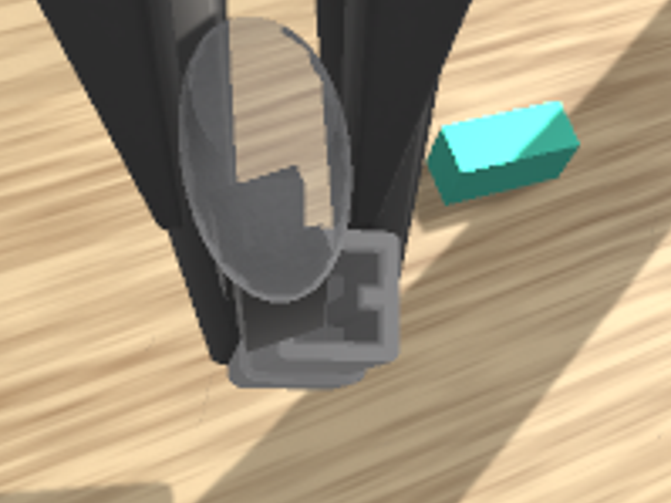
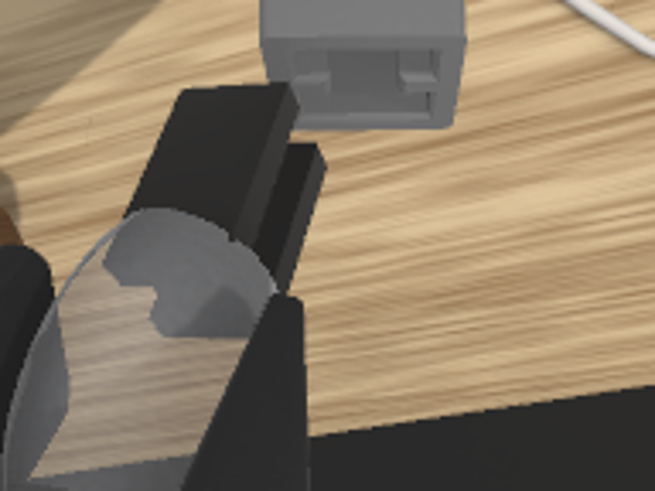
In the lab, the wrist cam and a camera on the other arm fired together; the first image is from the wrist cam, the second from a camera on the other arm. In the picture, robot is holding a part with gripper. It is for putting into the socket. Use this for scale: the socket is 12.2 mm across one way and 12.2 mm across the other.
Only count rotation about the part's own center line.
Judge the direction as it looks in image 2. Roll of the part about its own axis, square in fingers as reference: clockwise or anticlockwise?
anticlockwise

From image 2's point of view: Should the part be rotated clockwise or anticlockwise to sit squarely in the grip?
clockwise

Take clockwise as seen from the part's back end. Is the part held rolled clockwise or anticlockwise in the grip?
anticlockwise
